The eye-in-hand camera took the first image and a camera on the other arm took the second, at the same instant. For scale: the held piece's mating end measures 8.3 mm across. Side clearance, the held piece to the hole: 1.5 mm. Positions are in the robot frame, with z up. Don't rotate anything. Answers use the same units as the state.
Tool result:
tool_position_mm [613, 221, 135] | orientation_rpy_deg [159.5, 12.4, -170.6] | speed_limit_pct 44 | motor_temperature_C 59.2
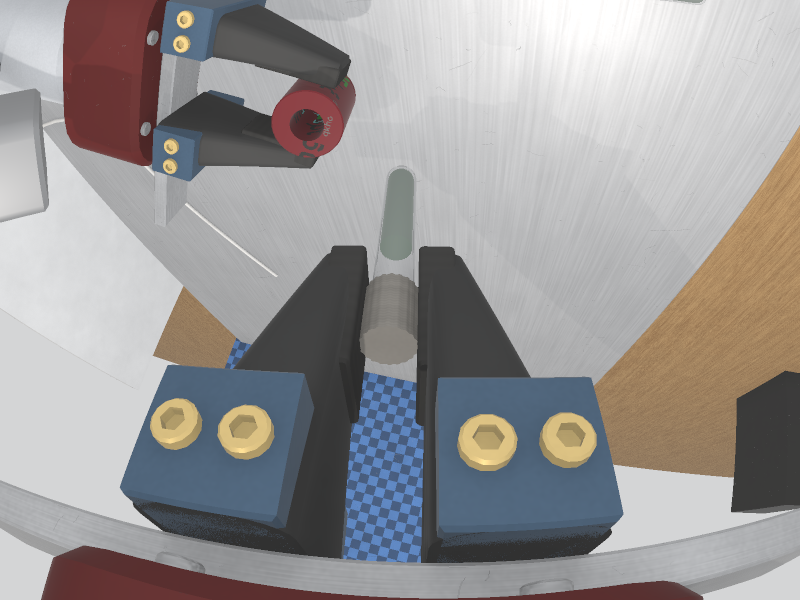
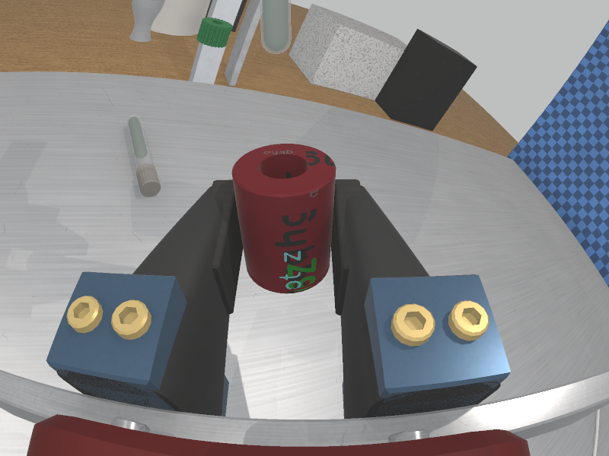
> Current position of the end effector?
[613, 221, 135]
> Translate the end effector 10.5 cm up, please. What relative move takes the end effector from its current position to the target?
[0, 0, 105]
